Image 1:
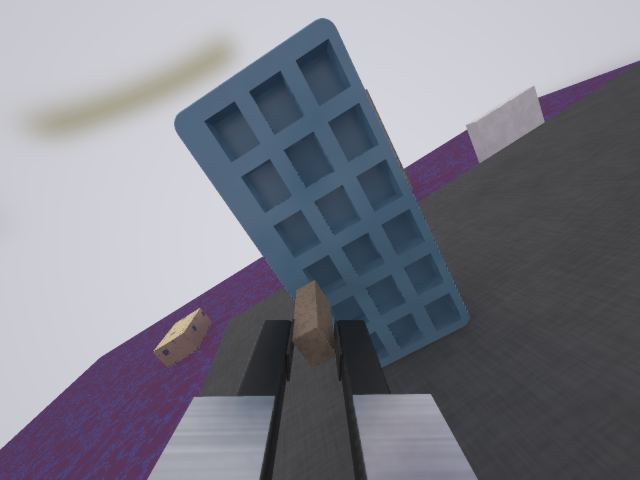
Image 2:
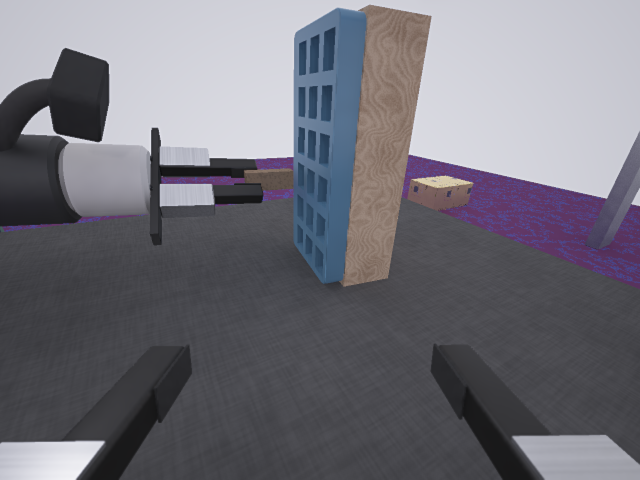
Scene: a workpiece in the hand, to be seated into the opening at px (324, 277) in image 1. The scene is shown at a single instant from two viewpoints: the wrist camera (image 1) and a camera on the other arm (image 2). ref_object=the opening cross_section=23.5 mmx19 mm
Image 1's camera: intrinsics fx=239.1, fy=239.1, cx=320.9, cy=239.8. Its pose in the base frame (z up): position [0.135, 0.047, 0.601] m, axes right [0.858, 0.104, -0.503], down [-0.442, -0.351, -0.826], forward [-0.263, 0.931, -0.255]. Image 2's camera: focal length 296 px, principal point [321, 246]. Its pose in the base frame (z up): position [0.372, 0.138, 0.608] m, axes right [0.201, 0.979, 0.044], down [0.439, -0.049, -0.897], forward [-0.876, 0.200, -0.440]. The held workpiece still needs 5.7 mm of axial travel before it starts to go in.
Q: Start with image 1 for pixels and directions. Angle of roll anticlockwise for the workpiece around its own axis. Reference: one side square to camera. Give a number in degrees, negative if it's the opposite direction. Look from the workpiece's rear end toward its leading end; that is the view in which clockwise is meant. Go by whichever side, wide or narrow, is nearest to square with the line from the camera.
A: +29
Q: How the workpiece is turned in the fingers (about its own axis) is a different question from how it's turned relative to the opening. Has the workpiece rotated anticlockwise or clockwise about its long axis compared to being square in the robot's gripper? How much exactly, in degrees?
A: Anticlockwise, 31 deg
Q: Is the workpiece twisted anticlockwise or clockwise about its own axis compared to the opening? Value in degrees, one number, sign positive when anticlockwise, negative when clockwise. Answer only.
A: 0
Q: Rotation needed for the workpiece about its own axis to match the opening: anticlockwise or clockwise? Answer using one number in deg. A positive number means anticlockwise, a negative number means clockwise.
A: 0
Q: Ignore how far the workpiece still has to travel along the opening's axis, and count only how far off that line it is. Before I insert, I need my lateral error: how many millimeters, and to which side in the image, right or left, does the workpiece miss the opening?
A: 8.3 mm, left
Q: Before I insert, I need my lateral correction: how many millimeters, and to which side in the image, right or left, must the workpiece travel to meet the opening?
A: 8.3 mm, right
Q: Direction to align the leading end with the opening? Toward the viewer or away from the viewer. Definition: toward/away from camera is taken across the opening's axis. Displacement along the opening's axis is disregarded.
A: Toward
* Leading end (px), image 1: [313, 295]
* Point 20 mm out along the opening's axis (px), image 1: [326, 292]
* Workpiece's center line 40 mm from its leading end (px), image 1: [314, 339]
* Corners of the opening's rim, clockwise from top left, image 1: [302, 269], [328, 254], [346, 284], [321, 298]
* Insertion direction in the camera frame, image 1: [-0.05, -0.27, 0.96]
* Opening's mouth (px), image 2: [300, 176]
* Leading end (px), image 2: [291, 178]
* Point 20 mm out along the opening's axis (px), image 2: [280, 177]
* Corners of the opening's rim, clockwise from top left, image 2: [298, 161], [304, 165], [303, 190], [297, 185]
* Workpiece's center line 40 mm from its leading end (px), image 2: [251, 180]
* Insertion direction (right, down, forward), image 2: [0.93, -0.13, 0.35]
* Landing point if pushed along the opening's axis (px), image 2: [297, 178]
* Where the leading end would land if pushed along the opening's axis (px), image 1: [312, 291]
